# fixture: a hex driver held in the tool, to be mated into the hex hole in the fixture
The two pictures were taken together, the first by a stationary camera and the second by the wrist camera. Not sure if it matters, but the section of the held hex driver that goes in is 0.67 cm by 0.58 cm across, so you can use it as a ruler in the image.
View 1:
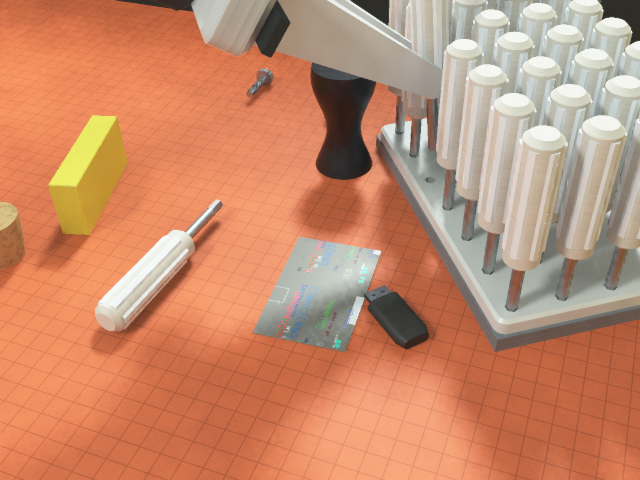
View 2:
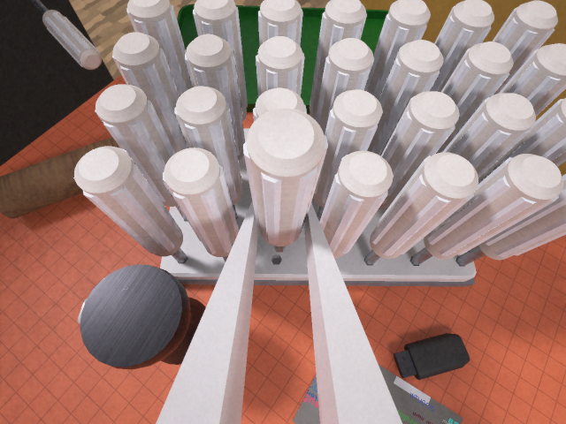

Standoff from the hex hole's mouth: 25.5 mm
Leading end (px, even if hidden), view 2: (279, 247)
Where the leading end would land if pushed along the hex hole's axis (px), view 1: (430, 181)
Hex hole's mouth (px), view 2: (276, 259)
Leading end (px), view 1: (433, 148)
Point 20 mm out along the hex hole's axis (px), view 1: (432, 154)
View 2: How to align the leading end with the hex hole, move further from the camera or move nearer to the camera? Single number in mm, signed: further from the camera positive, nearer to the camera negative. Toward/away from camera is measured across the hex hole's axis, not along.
0.3
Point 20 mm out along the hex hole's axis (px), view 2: (276, 250)
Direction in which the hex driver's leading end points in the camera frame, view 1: [0.12, 0.74, 0.66]
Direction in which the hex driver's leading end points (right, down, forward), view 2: [-0.02, 0.33, 0.94]
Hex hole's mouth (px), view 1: (430, 179)
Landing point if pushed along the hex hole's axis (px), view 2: (278, 260)
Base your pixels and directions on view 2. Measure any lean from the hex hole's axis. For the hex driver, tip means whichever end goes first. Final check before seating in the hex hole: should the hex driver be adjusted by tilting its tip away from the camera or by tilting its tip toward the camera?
It should be adjusted by tilting its tip 6° toward the camera.
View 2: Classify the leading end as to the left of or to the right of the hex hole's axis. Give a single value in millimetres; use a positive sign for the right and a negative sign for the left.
1.5
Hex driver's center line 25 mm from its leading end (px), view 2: (280, 236)
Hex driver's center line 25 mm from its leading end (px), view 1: (432, 115)
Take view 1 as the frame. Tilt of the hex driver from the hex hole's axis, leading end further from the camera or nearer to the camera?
Further
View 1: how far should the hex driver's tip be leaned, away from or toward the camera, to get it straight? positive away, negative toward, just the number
-2°
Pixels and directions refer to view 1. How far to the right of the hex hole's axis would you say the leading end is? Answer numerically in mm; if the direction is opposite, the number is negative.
0.3
